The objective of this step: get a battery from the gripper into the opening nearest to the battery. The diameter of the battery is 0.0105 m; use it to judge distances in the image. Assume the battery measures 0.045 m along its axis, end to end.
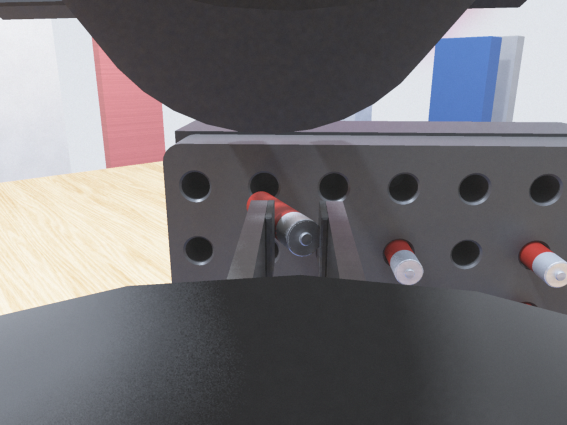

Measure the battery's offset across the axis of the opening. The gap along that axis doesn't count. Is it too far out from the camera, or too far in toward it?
Too far out from the camera, 2.2 mm.
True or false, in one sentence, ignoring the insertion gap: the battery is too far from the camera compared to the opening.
True, it is too far from the camera.
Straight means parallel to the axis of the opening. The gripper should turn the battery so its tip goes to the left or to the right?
So the tip goes to the right.
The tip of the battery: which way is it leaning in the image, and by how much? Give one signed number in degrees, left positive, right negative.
18°
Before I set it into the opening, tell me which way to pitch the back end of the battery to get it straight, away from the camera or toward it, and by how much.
Away from the camera by 10°
